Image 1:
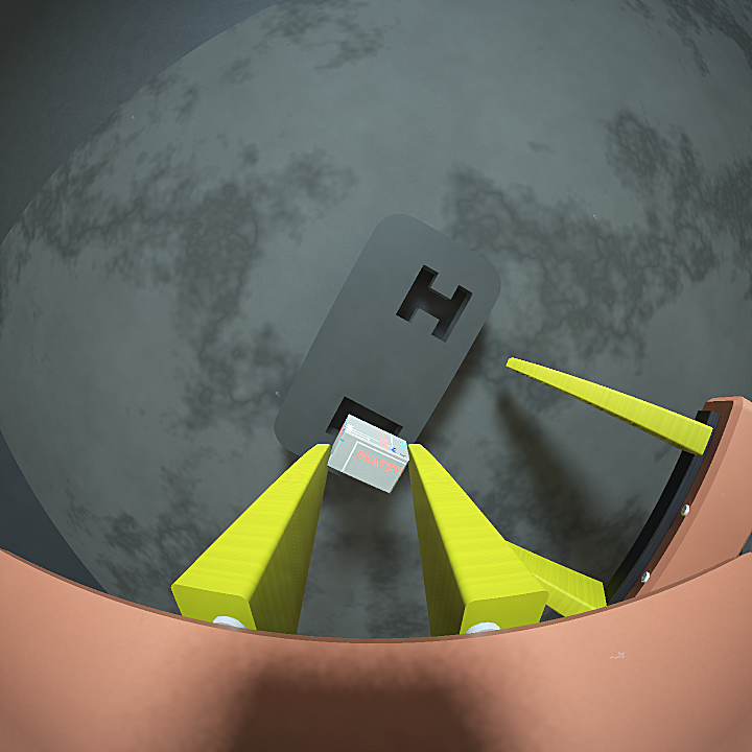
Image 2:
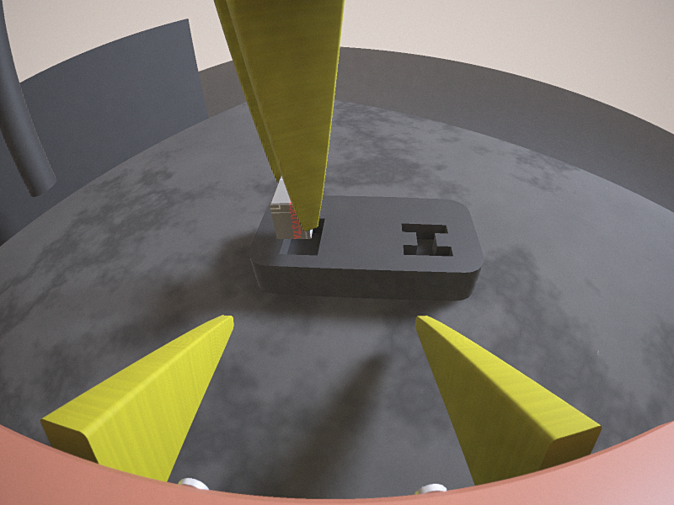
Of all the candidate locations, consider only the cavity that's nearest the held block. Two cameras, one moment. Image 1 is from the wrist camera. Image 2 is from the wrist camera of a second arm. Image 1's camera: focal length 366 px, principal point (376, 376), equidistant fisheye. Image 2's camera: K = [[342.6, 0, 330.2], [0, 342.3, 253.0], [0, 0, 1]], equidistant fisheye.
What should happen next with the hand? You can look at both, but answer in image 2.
Shift the held block 1.7 mm to the right and 3.0 mm away from the viewer. Then guide it straight in.
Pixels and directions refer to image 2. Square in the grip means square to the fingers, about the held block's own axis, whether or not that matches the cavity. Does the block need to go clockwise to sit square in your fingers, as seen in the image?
No
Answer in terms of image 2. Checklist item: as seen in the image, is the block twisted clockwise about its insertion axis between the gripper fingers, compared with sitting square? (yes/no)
Yes
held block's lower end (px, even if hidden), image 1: (369, 443)
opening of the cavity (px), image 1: (363, 429)
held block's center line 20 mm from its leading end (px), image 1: (368, 463)
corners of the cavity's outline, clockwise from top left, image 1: (344, 396), (403, 426), (382, 461), (325, 432)
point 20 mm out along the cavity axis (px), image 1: (362, 446)
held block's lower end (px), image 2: (298, 222)
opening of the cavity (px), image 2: (303, 235)
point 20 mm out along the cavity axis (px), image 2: (298, 204)
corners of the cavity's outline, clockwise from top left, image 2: (290, 218), (325, 218), (317, 255), (279, 254)
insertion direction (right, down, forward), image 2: [0.06, 0.73, 0.68]
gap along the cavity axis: 11.2 mm
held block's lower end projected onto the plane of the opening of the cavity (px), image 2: (300, 239)
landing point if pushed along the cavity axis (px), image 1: (369, 434)
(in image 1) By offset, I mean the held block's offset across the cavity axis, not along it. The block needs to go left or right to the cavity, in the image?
Left
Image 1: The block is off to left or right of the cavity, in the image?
Right
